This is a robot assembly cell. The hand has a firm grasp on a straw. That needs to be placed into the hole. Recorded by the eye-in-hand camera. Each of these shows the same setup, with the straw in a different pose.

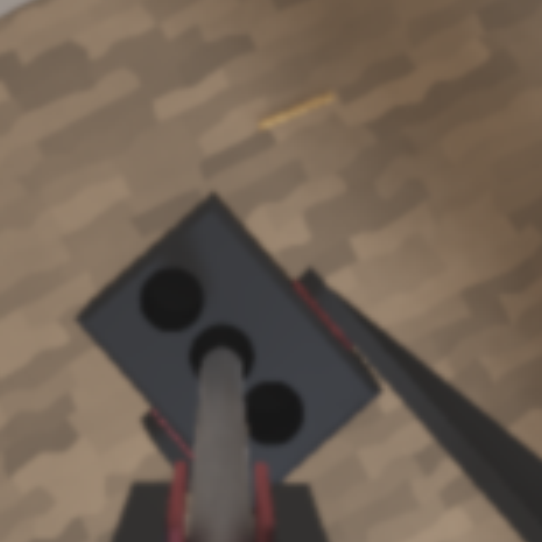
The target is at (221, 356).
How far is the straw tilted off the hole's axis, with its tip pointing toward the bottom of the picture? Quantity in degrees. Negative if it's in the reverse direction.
0
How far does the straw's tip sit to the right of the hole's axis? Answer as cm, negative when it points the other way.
0.00
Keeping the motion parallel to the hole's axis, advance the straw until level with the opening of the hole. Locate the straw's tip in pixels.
(221, 356)

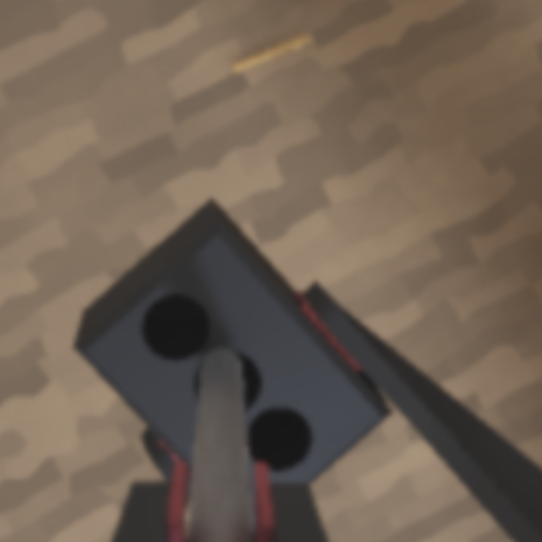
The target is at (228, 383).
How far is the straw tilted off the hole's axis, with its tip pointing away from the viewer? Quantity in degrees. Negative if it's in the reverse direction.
7
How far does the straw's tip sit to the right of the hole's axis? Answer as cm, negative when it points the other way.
-0.09
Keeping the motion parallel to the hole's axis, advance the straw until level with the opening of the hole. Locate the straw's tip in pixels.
(220, 363)

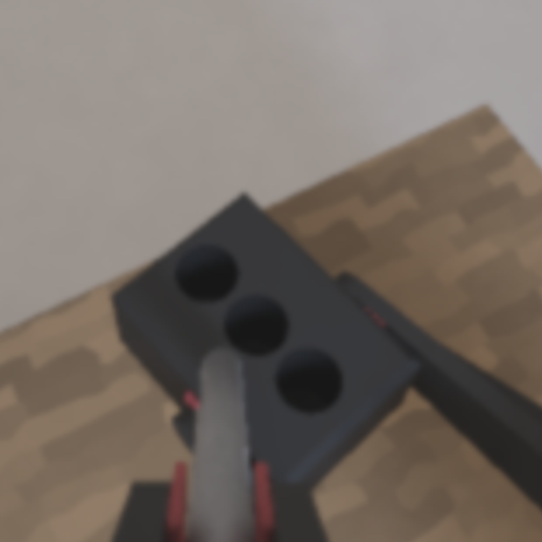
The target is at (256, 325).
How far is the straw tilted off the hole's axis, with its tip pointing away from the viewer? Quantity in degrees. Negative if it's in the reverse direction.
33
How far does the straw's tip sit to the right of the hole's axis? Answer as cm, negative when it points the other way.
-0.77
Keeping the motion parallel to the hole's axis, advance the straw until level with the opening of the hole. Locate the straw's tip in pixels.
(221, 377)

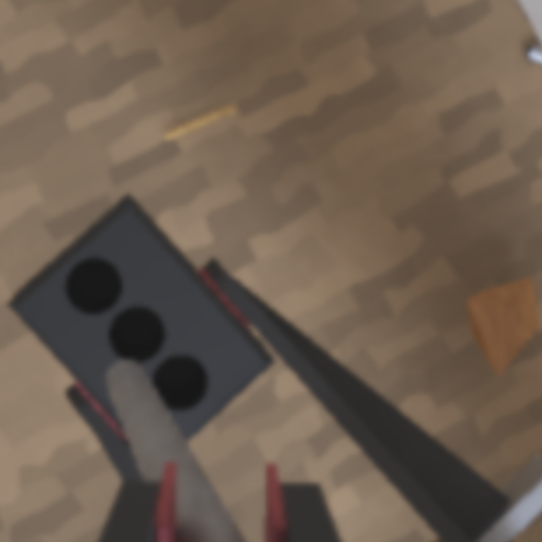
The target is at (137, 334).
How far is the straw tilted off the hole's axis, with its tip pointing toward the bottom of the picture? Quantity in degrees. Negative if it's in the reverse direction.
1
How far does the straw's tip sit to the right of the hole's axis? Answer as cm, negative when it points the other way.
-0.33
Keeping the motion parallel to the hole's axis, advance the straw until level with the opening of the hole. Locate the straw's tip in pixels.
(125, 336)

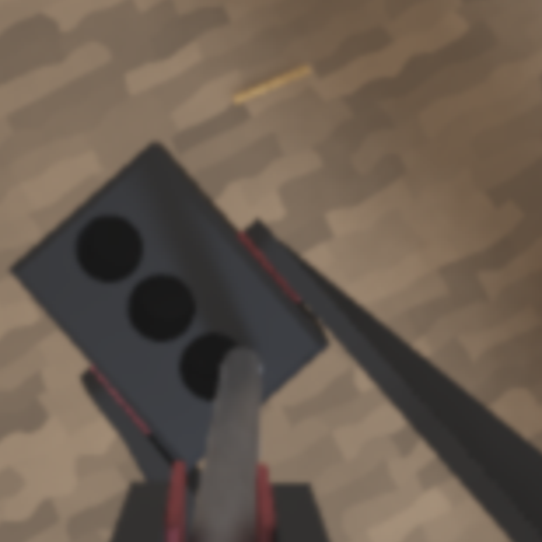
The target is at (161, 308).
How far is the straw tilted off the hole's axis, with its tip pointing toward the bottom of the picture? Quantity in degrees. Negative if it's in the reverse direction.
0
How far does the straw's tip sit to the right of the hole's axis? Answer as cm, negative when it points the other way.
1.88
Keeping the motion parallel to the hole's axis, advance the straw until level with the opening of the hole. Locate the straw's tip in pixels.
(241, 365)

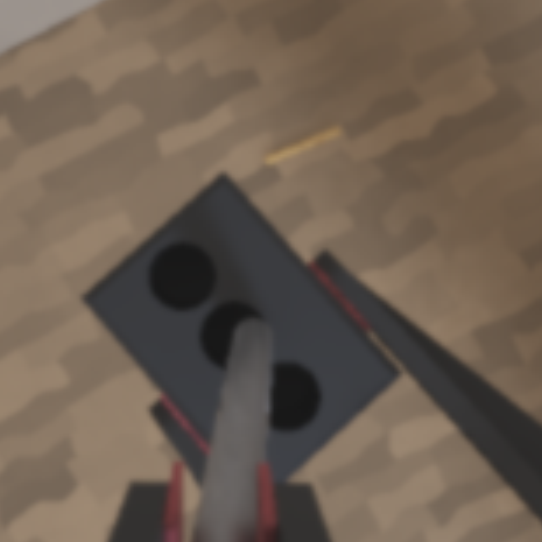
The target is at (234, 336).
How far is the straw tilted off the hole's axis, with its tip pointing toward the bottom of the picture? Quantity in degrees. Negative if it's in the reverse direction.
-9
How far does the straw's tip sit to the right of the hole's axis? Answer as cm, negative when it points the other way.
0.45
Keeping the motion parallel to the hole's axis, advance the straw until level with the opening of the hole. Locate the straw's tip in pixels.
(253, 337)

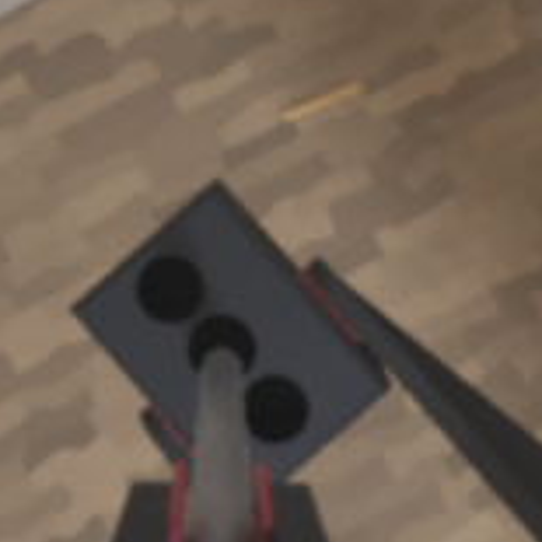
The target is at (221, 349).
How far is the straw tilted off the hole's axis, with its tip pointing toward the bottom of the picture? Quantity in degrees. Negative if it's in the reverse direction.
0
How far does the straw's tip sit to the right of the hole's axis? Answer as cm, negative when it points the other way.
-0.01
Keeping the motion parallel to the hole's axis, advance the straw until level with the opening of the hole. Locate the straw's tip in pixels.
(221, 367)

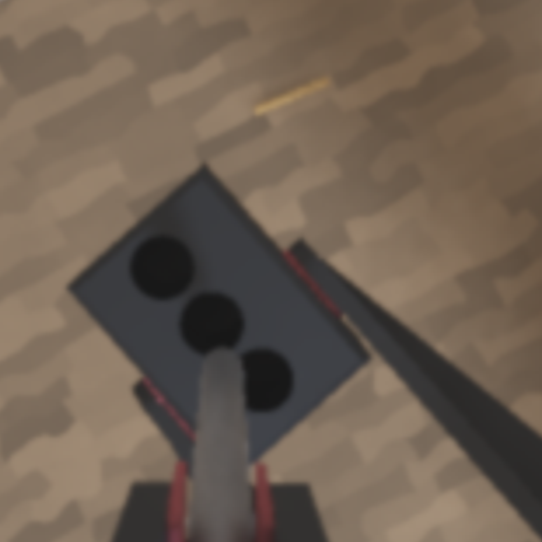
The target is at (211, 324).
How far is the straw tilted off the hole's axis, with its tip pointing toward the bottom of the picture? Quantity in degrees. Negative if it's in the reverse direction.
0
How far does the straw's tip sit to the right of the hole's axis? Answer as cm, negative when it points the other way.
0.26
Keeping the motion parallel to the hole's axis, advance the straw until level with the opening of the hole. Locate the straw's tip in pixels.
(222, 355)
